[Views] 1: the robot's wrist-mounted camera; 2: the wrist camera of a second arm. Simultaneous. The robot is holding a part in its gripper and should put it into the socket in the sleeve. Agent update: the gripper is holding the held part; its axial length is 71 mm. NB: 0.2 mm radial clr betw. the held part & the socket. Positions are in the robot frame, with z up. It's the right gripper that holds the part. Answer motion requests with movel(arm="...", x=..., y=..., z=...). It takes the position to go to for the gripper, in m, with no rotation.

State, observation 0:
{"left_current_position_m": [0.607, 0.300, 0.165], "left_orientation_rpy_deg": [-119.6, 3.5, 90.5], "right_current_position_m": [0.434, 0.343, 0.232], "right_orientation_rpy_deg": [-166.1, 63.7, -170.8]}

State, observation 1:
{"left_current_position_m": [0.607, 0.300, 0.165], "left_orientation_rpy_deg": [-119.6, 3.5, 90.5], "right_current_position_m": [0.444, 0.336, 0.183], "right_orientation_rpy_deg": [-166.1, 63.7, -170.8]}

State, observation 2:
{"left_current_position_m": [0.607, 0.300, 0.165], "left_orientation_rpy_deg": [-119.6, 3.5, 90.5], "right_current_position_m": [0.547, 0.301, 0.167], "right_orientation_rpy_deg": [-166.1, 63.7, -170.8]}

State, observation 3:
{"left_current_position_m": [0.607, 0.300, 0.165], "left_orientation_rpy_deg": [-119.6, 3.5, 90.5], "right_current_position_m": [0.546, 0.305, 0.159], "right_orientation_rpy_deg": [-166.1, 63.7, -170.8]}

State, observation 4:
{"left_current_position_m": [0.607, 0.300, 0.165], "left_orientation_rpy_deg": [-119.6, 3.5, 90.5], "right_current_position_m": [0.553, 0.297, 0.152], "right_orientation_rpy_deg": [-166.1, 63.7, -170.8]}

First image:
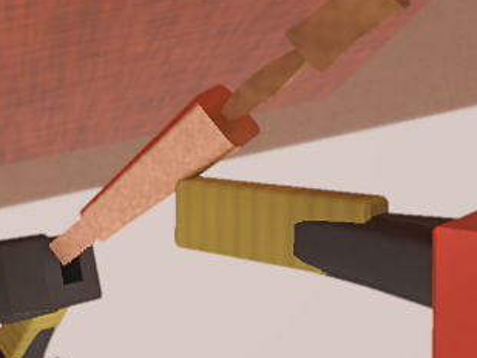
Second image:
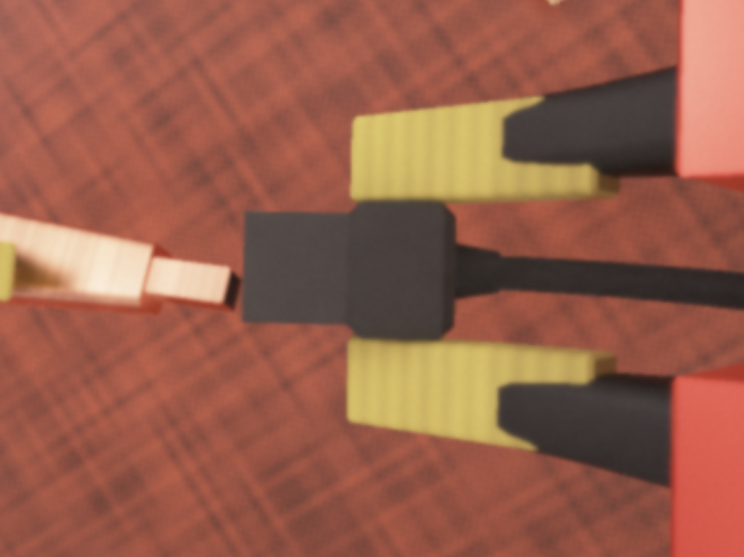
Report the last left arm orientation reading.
[-119.6, 3.5, 90.5]
